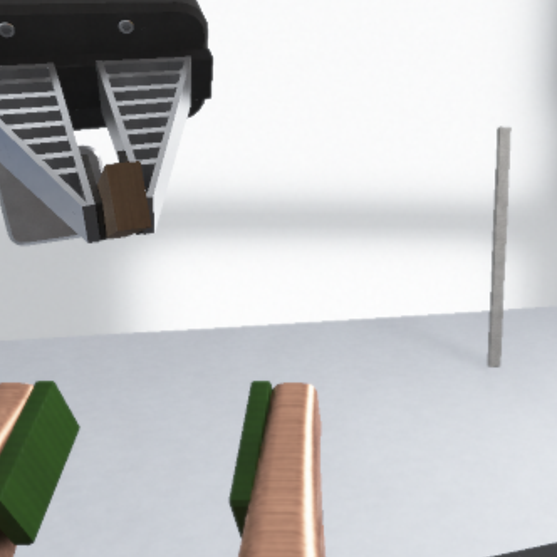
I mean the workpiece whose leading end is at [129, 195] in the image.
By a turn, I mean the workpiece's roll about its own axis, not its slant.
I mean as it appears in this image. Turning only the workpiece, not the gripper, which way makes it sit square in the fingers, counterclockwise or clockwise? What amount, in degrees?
Counterclockwise, 2°

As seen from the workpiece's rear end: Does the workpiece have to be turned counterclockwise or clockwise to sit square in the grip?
Clockwise

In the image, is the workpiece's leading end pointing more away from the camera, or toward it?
Toward

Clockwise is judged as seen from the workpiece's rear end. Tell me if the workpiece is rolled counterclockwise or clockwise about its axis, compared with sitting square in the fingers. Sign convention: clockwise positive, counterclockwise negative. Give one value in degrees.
-2
